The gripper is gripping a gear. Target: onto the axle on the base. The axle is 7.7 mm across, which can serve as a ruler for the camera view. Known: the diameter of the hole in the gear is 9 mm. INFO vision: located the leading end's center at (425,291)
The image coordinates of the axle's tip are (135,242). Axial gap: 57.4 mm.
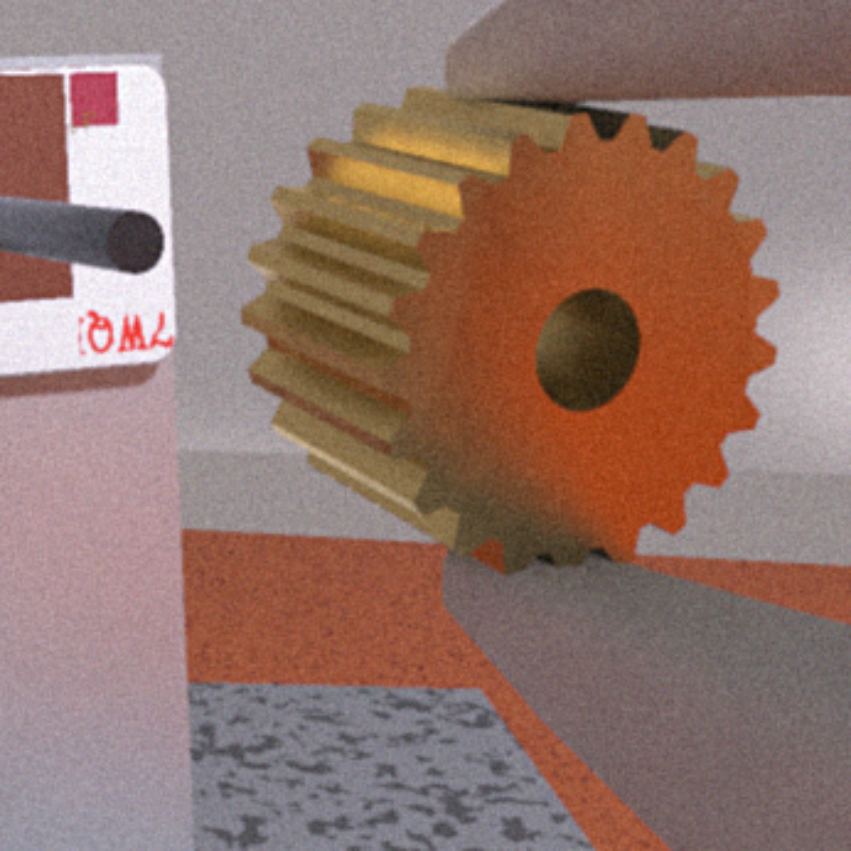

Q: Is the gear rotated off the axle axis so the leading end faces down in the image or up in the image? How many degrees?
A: 8° up
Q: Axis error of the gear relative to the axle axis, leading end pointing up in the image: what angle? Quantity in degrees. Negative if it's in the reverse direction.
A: +8
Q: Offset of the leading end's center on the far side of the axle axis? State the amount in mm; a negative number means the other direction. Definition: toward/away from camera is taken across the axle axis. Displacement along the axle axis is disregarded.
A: -4
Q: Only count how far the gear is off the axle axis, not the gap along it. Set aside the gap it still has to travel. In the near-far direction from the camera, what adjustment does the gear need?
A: Move it farther from the camera.
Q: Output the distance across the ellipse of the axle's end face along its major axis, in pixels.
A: 65
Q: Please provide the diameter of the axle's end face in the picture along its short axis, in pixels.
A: 59
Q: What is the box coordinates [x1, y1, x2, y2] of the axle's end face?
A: [106, 210, 165, 275]
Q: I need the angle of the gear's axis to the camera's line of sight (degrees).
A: 40
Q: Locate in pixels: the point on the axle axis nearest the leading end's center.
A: (470,290)
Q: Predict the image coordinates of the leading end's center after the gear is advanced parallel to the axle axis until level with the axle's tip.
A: (103,243)
